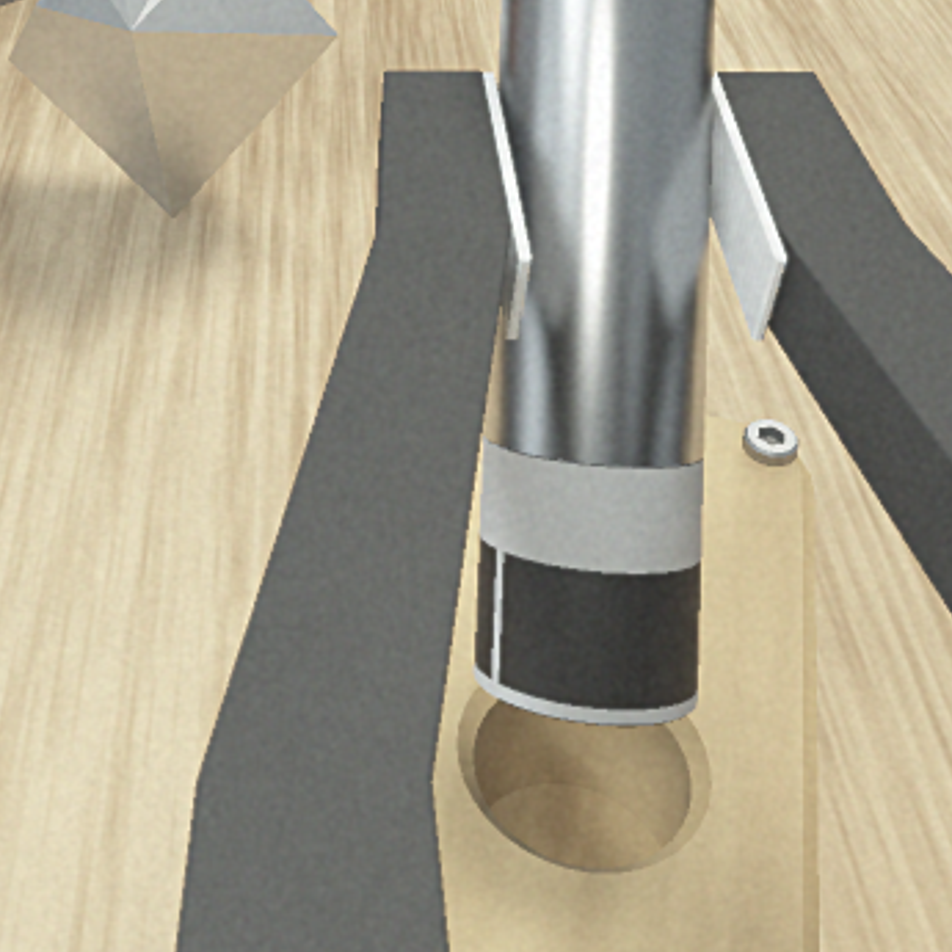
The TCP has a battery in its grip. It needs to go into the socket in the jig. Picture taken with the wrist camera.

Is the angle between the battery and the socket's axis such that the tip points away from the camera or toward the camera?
Toward
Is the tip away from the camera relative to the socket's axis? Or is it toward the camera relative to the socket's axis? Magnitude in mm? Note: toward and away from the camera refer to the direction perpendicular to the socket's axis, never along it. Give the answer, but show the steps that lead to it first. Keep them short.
Tip at (583, 688), socket at (582, 755)
Gap along the axis ≈ 11.7 mm
Pushed straight in, it lands at (574, 771)
Its miss has a component of 17.4 px toward the camera
Scale that way ≈ 8.65 px/mm
Offset = 17.4 / 8.65 = 2.0 mm
Answer: Toward, 2.0 mm
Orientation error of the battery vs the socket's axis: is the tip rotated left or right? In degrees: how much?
Right, 4°
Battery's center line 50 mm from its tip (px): (601, 163)
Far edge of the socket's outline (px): (591, 668)
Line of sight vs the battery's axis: 73°
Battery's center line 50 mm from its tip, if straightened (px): (630, 261)
